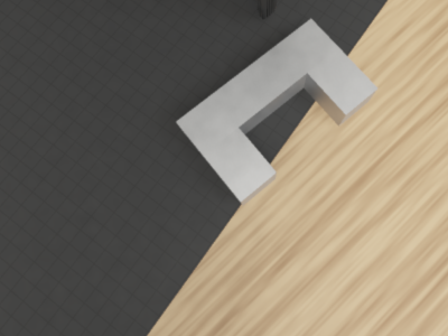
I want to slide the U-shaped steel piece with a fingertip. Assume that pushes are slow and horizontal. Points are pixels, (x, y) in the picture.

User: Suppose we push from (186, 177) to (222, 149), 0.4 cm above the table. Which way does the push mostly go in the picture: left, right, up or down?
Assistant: right

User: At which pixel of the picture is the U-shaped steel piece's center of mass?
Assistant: (272, 105)

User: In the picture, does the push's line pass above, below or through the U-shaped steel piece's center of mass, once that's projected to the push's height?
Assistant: Through it

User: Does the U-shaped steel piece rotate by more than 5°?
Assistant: No.
